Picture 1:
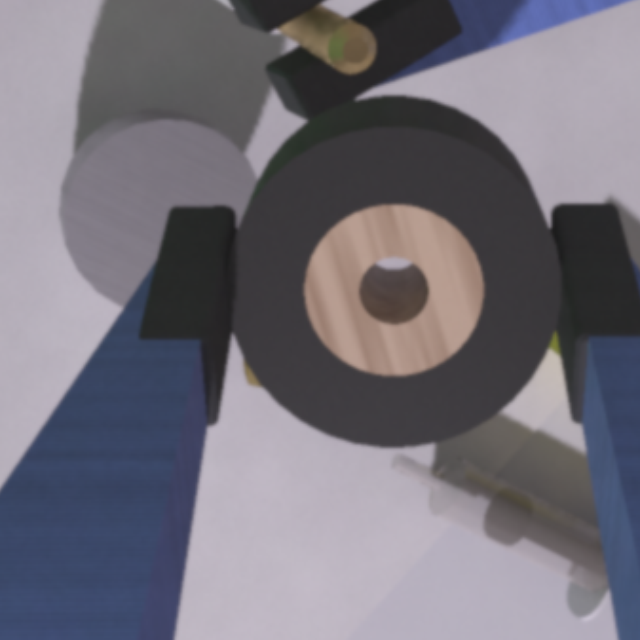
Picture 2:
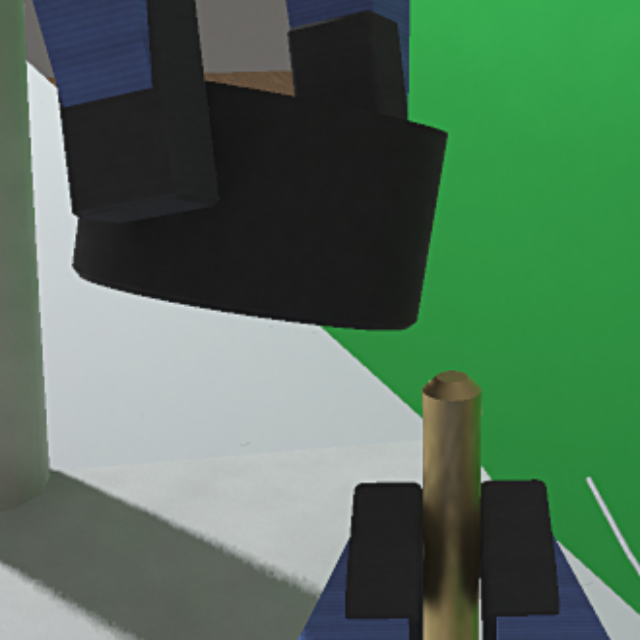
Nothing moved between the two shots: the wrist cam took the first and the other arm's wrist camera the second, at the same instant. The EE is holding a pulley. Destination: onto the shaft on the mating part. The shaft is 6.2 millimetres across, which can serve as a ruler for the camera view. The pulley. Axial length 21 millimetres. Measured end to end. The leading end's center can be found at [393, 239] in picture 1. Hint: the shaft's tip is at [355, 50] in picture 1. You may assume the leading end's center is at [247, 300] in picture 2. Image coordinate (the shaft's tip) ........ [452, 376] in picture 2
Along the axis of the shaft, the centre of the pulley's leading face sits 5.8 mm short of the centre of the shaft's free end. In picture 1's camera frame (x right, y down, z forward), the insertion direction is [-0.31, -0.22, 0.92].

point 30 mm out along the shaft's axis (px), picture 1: [439, 99]
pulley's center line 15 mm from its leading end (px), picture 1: [393, 275]
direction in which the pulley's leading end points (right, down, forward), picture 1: [-0.01, -0.20, 0.98]
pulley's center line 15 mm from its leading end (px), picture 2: [268, 158]
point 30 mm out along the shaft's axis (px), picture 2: [452, 82]
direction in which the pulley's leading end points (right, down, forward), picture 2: [-0.17, 0.98, 0.14]
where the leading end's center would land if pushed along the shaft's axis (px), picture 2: [250, 351]
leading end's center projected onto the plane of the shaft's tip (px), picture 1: [379, 226]
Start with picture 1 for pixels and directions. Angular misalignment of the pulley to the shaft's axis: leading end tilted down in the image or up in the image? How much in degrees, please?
2° down
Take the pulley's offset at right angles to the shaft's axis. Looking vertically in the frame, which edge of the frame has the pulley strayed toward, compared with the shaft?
The bottom edge
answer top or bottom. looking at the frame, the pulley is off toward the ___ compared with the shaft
bottom
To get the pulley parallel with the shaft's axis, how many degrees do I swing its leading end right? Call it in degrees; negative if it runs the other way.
-18
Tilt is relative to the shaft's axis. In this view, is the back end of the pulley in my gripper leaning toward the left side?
Yes
